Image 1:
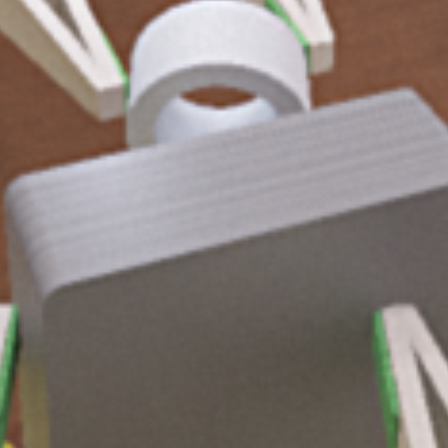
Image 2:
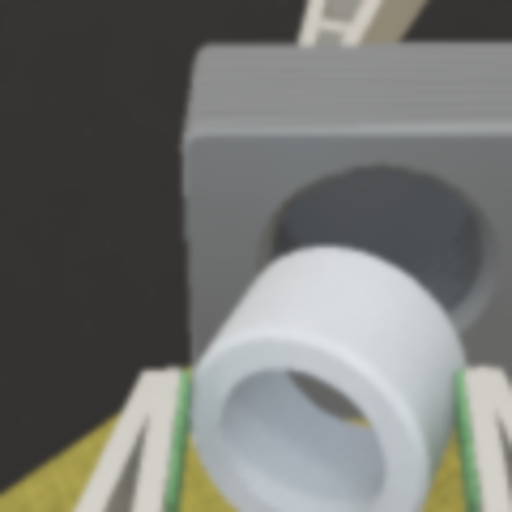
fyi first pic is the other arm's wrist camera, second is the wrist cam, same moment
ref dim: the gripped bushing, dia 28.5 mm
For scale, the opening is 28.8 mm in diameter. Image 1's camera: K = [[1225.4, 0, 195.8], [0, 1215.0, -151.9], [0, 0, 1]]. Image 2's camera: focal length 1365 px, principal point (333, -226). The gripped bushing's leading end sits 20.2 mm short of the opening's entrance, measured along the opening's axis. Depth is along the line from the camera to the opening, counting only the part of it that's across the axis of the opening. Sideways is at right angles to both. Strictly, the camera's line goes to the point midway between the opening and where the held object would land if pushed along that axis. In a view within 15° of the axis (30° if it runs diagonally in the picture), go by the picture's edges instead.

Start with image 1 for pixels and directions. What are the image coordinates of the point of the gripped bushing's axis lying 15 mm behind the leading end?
(218, 69)
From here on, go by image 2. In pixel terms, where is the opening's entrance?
(378, 265)
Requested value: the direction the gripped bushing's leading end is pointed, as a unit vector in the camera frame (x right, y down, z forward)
[0.35, -0.24, 0.90]
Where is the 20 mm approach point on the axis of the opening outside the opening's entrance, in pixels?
(384, 381)
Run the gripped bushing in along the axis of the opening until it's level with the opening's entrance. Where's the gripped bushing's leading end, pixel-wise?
(348, 240)
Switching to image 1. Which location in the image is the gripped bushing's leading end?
(218, 133)
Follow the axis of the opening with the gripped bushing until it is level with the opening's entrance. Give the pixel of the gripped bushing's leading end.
(270, 218)
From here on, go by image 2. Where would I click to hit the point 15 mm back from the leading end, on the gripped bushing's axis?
(305, 440)
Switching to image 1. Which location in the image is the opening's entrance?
(243, 248)
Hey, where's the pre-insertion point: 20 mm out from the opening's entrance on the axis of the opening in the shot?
(194, 162)
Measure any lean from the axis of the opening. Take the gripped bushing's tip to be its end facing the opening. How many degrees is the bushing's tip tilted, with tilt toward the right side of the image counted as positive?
-21.9°
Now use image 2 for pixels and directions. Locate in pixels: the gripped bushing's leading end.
(351, 355)
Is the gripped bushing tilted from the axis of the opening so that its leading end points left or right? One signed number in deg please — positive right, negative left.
20.9
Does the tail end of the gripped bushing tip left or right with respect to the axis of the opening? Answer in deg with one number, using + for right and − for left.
-20.9
